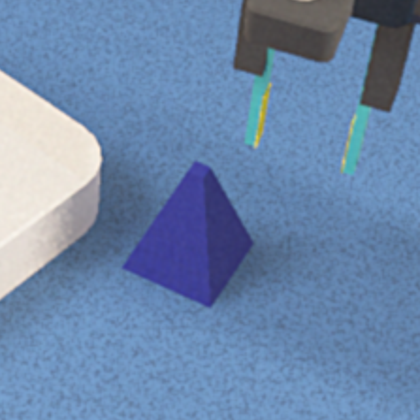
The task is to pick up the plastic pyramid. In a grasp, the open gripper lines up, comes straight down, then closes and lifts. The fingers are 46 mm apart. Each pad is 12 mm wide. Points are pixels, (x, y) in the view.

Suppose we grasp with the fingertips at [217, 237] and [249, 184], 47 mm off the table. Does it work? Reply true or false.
false
